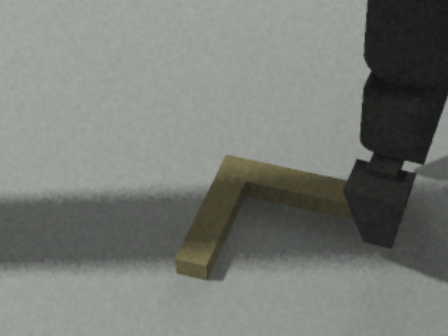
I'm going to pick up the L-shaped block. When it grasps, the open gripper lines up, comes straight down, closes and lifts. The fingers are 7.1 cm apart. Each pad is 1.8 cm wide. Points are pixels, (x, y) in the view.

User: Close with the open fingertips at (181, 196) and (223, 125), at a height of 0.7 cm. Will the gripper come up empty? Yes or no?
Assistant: Yes
